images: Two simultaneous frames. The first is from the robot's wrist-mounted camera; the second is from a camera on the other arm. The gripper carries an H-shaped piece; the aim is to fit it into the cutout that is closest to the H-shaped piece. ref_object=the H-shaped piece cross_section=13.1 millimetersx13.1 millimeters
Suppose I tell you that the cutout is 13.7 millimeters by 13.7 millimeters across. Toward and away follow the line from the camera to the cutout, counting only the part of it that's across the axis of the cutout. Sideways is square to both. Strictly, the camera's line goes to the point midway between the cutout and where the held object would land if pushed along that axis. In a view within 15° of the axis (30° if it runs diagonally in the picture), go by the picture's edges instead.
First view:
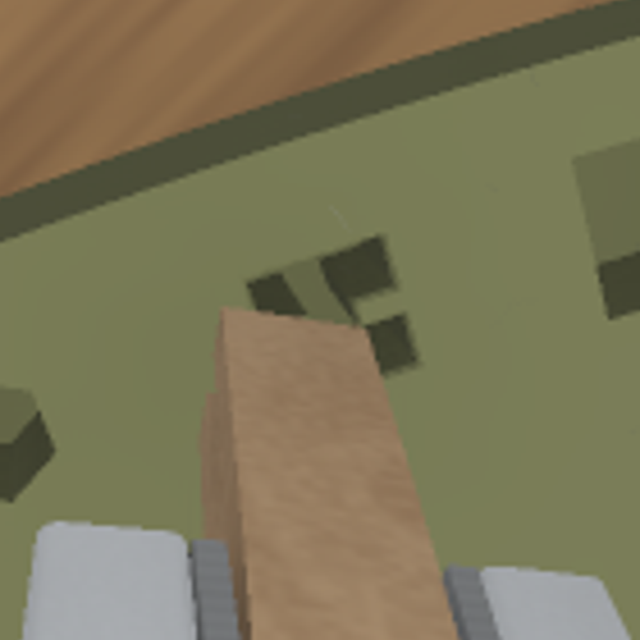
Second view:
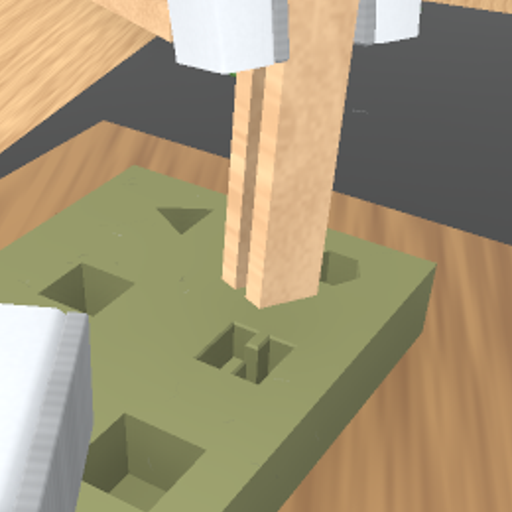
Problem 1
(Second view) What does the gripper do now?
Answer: Tilt the H-shaped piece's back end 2.0° left and 6.9° toward the camera, pivoting on its tip. Twist it 26.5° counterclockwise, as seen from its back end. Move the H-shaped piece 3.7 mm left and 6.5 mm toward the camera. Then guide it straight in.
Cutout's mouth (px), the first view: (334, 322)
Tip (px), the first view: (281, 383)
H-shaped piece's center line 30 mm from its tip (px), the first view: (308, 550)
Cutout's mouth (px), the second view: (245, 351)
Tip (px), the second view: (269, 286)
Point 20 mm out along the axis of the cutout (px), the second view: (250, 261)
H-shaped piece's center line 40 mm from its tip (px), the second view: (292, 64)
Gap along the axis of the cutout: 10.7 mm
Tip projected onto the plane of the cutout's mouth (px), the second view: (265, 332)
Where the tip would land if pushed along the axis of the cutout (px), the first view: (261, 345)
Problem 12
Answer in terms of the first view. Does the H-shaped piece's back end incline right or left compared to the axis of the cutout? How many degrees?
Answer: Left, 7.2°
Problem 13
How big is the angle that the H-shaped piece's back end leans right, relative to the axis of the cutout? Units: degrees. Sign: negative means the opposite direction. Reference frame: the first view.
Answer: -7.2
